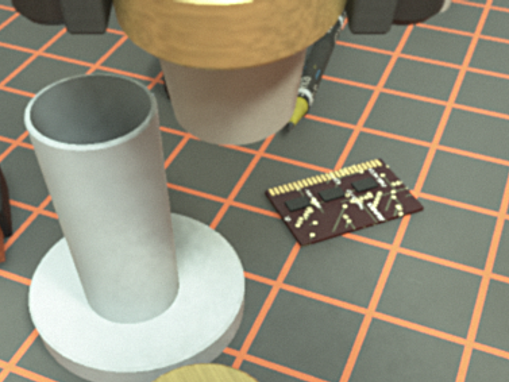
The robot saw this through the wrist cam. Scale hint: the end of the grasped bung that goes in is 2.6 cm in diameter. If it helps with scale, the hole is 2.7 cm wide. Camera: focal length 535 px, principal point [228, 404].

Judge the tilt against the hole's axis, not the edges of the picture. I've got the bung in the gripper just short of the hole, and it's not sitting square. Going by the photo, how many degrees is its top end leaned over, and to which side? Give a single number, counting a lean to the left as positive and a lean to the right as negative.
3°
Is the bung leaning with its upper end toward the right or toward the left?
Its upper end is leaning toward the left.
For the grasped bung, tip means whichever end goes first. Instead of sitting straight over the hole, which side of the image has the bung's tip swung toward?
Right
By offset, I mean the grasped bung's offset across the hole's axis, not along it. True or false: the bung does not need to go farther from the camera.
False
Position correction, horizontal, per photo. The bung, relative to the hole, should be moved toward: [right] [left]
Left
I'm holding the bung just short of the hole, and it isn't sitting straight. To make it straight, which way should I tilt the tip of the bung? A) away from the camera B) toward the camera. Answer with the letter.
B
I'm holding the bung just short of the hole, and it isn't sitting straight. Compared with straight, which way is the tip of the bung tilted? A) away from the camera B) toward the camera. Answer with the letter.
A
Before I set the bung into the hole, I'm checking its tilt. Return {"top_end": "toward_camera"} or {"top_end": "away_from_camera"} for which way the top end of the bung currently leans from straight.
{"top_end": "toward_camera"}
